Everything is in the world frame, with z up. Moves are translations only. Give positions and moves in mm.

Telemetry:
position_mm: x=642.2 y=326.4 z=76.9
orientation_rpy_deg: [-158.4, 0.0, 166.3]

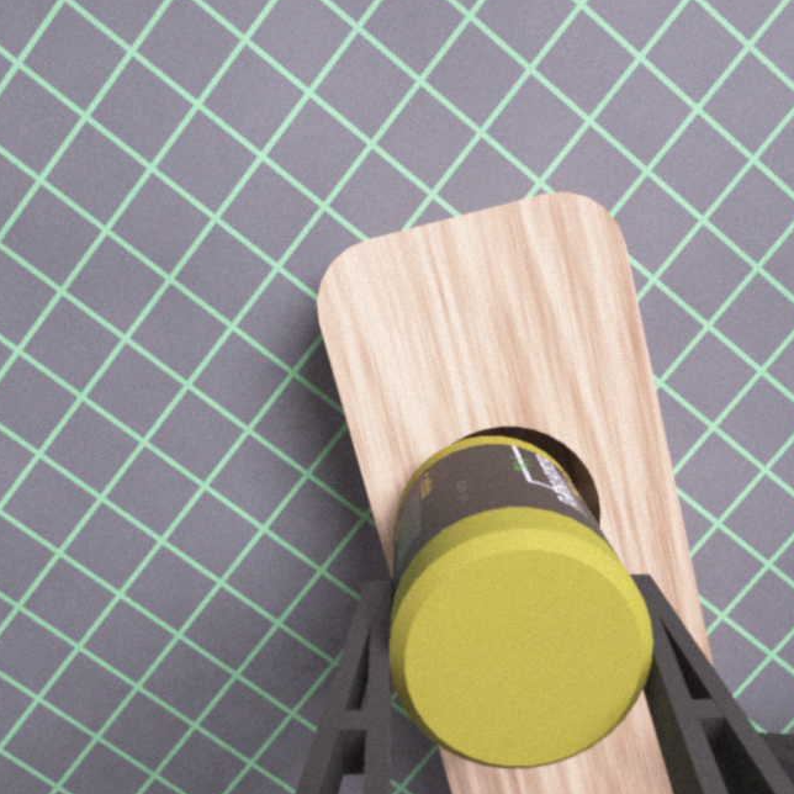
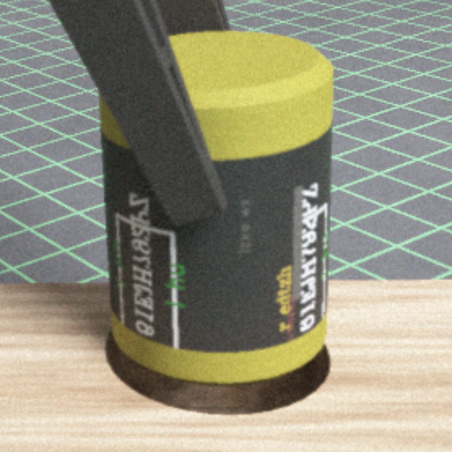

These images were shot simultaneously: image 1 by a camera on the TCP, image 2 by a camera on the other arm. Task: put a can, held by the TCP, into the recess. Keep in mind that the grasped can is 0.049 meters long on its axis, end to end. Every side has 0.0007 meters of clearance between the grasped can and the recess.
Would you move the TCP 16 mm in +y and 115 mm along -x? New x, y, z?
x=527.2 y=342.4 z=76.9
